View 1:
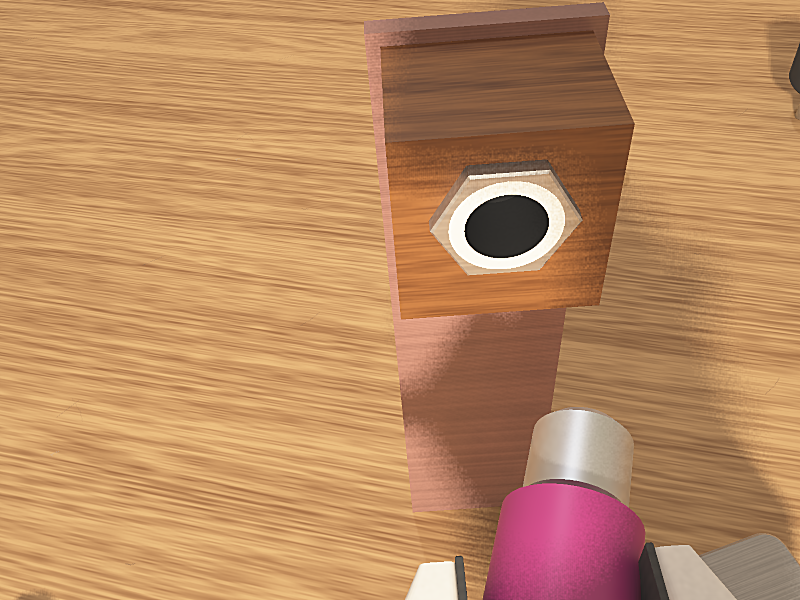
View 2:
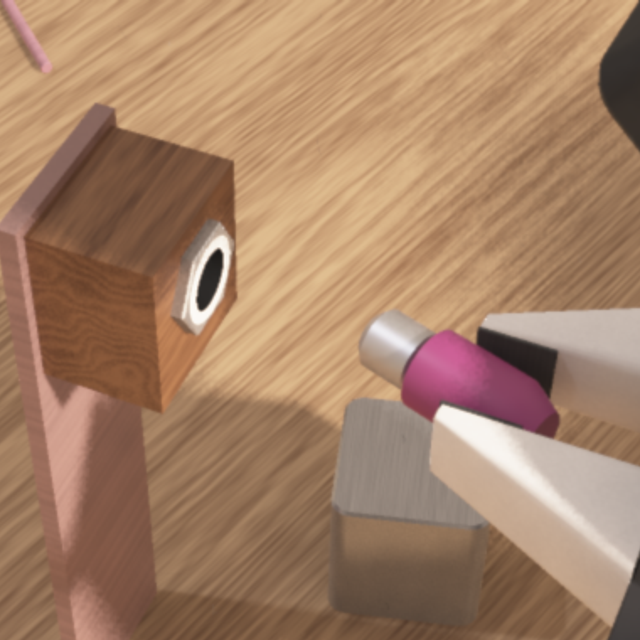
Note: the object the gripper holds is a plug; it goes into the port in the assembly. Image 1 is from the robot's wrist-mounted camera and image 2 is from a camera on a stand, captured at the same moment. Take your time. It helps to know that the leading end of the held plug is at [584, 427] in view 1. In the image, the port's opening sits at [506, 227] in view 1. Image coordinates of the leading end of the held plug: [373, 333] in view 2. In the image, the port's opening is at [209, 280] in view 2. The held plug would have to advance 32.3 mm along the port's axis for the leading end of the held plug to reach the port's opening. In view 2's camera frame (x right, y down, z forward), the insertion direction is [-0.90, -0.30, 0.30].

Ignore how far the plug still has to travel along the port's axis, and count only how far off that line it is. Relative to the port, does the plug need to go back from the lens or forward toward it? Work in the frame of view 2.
Forward toward the lens, 9.7 mm.
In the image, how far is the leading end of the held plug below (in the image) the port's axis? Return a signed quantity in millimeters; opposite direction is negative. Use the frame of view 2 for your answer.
0.5
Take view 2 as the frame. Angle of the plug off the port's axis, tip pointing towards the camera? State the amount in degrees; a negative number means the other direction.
-12.7
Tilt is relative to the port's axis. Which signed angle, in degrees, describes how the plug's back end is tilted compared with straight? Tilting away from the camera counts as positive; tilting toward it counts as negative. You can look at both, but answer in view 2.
-12.7°
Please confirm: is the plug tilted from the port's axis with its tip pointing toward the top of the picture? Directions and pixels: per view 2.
Yes
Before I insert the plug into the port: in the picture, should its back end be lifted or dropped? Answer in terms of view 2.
Lifted
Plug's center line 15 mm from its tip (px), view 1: [570, 529]
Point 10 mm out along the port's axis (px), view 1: [516, 273]
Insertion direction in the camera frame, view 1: [-0.04, -0.73, 0.68]
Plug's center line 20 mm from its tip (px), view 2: [453, 383]
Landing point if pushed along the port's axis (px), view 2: [224, 286]
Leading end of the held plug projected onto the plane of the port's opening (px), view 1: [542, 259]
